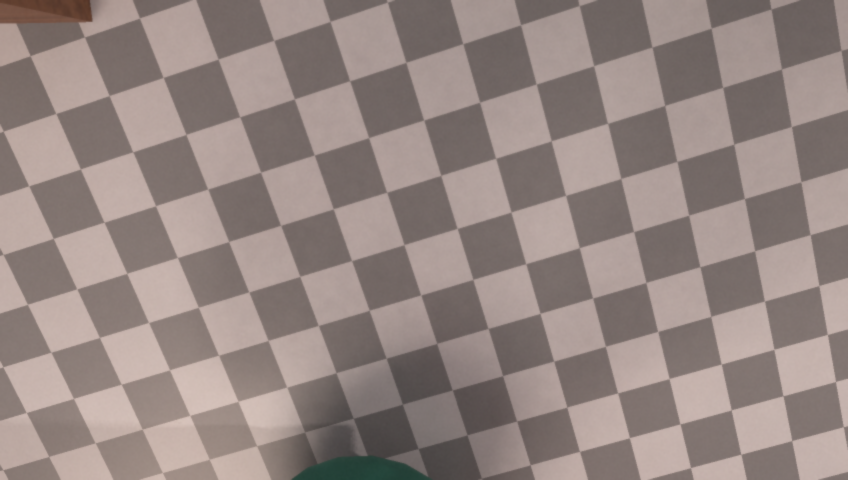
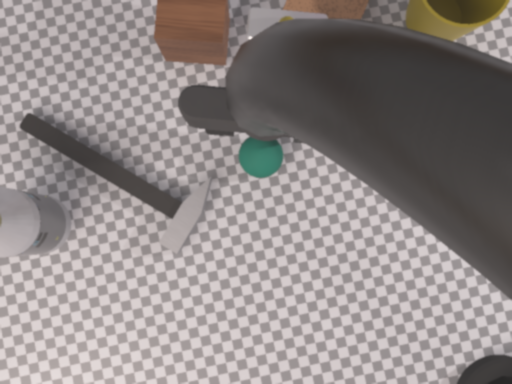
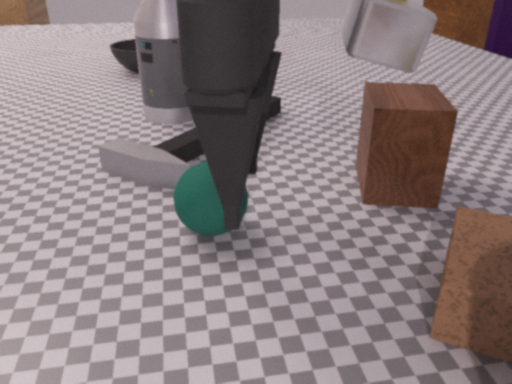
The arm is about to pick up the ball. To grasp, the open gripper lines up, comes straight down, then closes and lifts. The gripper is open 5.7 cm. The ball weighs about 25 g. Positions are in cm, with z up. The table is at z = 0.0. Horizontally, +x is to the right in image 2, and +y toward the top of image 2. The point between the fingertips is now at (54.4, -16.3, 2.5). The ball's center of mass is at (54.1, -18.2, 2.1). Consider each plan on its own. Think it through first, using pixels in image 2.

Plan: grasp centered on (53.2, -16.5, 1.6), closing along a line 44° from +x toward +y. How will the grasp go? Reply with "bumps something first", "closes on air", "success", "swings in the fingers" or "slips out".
Open fingertips: (231, 159) and (272, 119)
Their height above the table: 1.6 cm
Way in: clear.
The fingers overlap it by 2.0 cm from their tips.
They meet a corner or a slope.
That's too steep for friction to hold.
Answer: slips out

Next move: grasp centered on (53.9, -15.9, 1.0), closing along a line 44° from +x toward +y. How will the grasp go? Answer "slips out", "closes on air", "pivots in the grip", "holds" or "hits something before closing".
Open fingertips: (238, 154) and (279, 115)
Their height above the table: 1.0 cm
Way in: a finger hits the ball at (239, 154).
Answer: hits something before closing

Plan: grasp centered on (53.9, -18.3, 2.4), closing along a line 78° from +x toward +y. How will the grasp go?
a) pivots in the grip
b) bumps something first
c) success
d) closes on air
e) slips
Open fingertips: (253, 185) and (265, 128)
Their height above the table: 2.4 cm
Way in: clear.
The fingers overlap it by 1.9 cm from their tips.
Width at the pads: 4.2 cm
Once gripped, the pads press on it about 10° from head-on.
Weight: about 25 g
Center of mass: (260, 155), 0.1 cm horizontally from the middle of where it's gripped
The pads can hold that.
Answer: c

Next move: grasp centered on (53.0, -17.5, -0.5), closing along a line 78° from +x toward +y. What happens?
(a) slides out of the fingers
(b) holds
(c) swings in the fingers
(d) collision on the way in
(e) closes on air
Open fingertips: (243, 180) and (255, 125)
Their height above the table: -0.5 cm
Way in: a finger hits the table at (258, 124).
Answer: d

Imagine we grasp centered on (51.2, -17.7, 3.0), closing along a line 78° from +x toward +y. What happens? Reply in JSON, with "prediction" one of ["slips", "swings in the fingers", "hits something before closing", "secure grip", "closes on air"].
Open fingertips: (223, 179) and (236, 121)
Their height above the table: 3.0 cm
Way in: clear.
Between the pads: nothing. They close 0.8 cm to the side of it.
Answer: {"prediction": "closes on air"}

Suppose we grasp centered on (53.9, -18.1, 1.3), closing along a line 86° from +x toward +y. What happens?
Open fingertips: (257, 184) and (260, 127)
Their height above the table: 1.3 cm
Way in: clear.
The fingers overlap it by 3.0 cm from their tips.
Width at the pads: 4.2 cm
Once gripped, the pads press on it head-on.
Weight: about 25 g
Center of mass: (260, 155), 0.2 cm horizontally from the middle of where it's gripped
The pads can hold that.
Answer: It's held firmly, and lifts cleanly.
